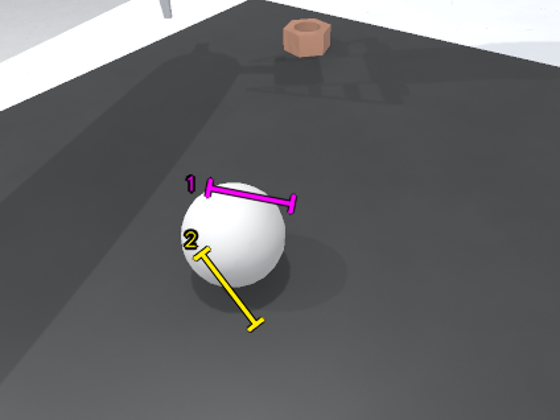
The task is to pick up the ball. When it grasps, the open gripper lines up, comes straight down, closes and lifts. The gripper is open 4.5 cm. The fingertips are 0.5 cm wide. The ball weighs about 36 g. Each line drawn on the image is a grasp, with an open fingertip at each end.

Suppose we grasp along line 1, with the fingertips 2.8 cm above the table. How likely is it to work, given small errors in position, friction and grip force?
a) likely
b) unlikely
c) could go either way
b
